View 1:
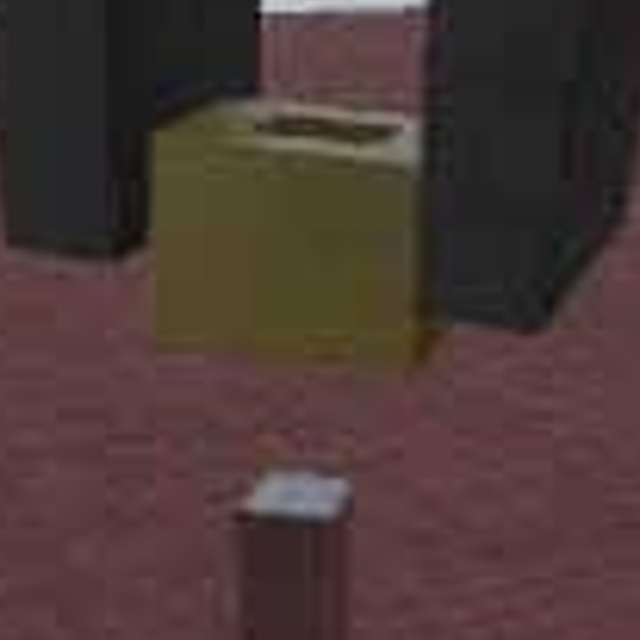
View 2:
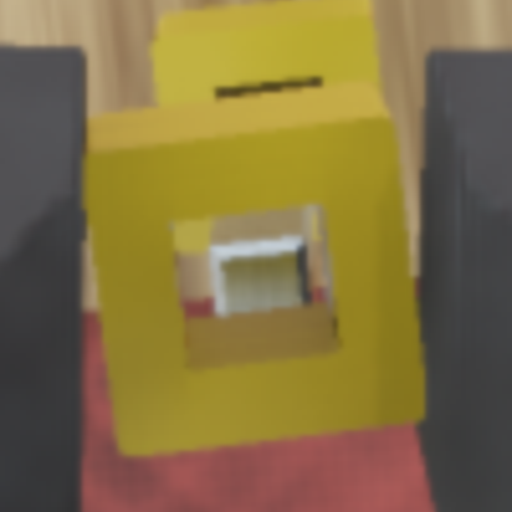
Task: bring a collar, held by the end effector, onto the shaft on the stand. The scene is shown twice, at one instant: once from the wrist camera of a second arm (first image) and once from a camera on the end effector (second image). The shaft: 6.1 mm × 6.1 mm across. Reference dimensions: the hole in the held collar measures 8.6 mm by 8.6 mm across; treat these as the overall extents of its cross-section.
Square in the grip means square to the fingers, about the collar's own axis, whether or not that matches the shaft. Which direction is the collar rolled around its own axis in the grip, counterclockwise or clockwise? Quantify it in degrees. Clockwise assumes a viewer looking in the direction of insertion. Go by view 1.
counterclockwise, 8 degrees

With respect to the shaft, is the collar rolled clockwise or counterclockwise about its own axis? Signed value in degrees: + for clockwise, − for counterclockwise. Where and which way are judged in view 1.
-1

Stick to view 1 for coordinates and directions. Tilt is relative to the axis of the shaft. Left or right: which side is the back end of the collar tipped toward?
Right

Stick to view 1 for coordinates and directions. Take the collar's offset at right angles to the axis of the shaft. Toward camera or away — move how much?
5.3 mm toward the camera.
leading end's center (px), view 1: [314, 325]
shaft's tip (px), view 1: [295, 488]
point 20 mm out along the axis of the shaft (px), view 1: [294, 184]
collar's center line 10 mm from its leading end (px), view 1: [323, 176]
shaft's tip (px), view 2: [261, 291]
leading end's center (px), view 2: [246, 241]
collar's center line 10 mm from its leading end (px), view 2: [253, 276]
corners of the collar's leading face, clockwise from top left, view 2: [81, 115], [376, 77], [409, 364], [119, 400]
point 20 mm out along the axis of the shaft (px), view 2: [255, 373]
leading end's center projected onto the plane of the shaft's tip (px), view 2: [250, 207]
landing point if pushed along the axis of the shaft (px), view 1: [314, 461]
